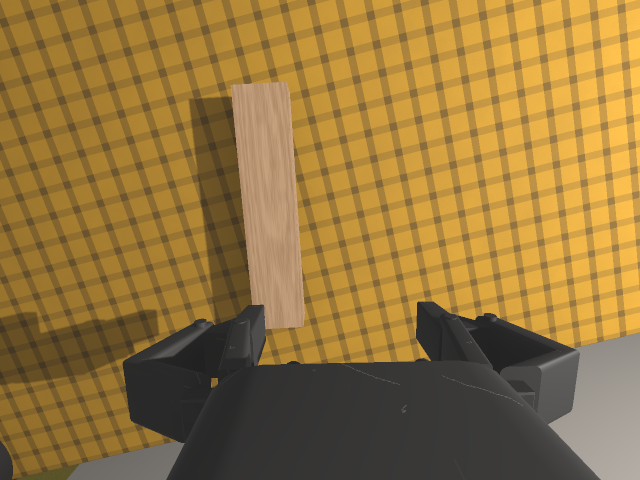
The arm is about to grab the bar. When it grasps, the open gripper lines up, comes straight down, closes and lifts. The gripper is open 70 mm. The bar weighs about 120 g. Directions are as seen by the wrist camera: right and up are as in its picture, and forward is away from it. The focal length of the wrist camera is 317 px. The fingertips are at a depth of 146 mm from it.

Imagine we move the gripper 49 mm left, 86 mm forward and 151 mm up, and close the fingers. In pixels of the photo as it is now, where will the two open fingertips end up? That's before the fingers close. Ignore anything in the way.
[218, 86] and [314, 84]

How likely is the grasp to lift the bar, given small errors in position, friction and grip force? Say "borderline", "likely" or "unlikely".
likely
